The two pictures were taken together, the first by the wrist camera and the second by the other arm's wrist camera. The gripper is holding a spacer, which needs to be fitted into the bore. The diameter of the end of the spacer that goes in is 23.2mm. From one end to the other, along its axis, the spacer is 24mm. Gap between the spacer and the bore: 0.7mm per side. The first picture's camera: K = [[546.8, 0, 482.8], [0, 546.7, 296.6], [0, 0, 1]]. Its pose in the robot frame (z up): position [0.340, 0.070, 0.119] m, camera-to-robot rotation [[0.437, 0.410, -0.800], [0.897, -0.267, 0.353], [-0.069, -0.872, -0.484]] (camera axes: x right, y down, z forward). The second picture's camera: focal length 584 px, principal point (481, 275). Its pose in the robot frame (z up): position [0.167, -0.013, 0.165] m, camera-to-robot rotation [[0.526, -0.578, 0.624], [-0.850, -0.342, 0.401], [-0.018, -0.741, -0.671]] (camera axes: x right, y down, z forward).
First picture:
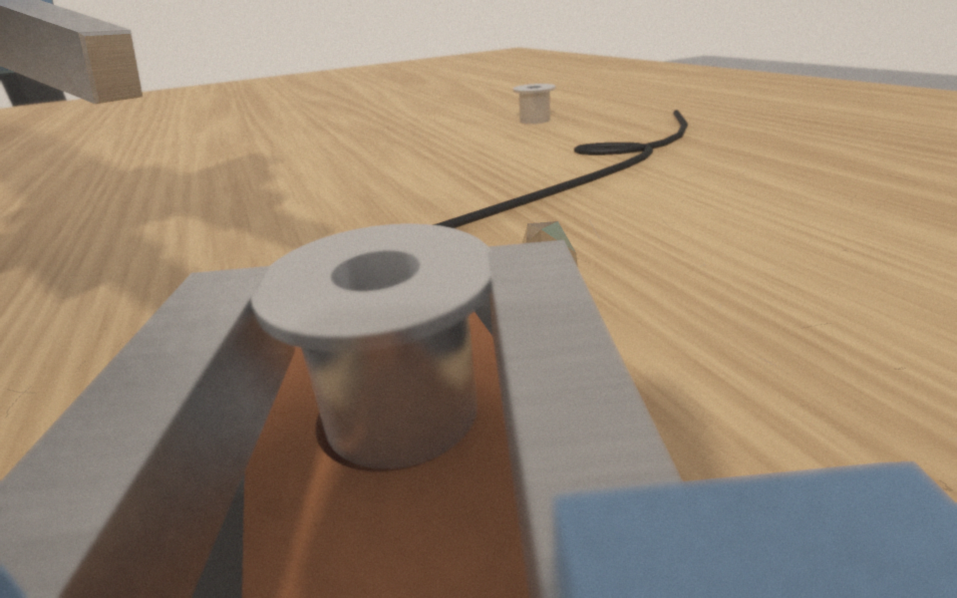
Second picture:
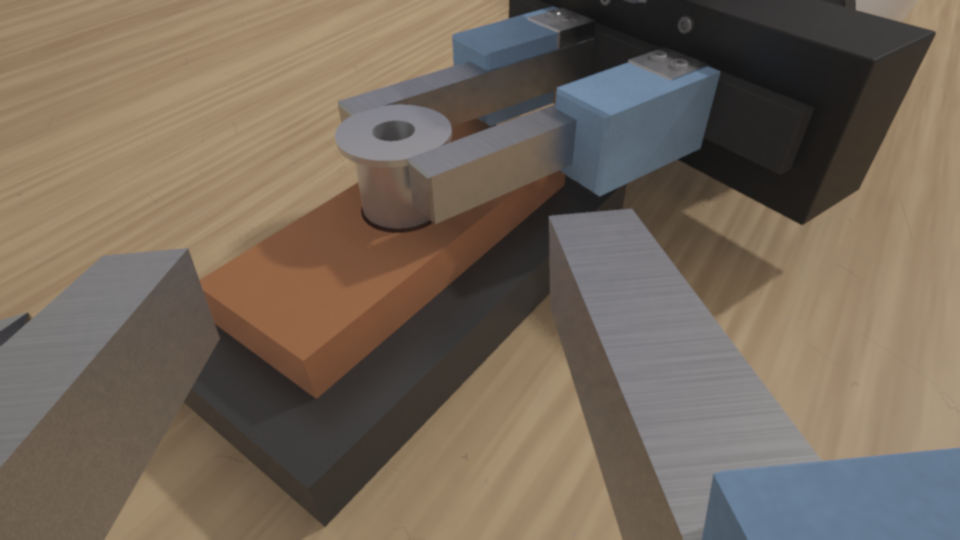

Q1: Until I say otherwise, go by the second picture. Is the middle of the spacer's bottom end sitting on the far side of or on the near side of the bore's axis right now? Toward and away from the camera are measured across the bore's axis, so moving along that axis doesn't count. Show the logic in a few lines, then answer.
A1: The second picture: lower end at (402, 204), bore at (402, 207)
The first picture: lower end at (402, 410), bore at (396, 410)
Let g be the gap along the axis, d the offset away from the second picture's camera, and s the offset to the right in the second picture
s ≈ 0.0 mm
In the second picture it looks 0.8 mm out along the axis: 0.82 g + 0.57 d = 0.8
In the first picture it looks -0.1 mm out along the axis: 0.77 g - 0.38 d - 0.51 s = -0.1
Solving: g = 0.3 mm, d = 0.9 mm
=> Far side
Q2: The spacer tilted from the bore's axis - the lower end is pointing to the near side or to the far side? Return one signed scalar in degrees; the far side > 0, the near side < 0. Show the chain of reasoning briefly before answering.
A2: Lower end at (402, 204)
20 mm back along its center line: (395, 144)
If it were straight, that would be at (394, 144)
The difference has a component of 0.2 px to the far side
At about 1.82 px/mm, that's 0.2 / 1.82 = 0.1 mm
Its top leans asin(0.1 / 20) = 0° that way
=> 0
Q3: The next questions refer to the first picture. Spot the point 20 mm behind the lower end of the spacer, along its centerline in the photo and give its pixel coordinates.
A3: (381, 297)
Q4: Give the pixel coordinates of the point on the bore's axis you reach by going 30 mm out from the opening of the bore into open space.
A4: (362, 229)
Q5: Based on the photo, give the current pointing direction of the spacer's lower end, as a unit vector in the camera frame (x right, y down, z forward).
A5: [0.07, 0.87, 0.50]
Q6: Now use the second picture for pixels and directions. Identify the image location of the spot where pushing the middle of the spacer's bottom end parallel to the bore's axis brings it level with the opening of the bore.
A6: (402, 205)
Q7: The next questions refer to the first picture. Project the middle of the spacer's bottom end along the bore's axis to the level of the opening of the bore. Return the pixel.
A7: (402, 411)
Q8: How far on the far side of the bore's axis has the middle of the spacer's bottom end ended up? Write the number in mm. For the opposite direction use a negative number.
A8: -0.6
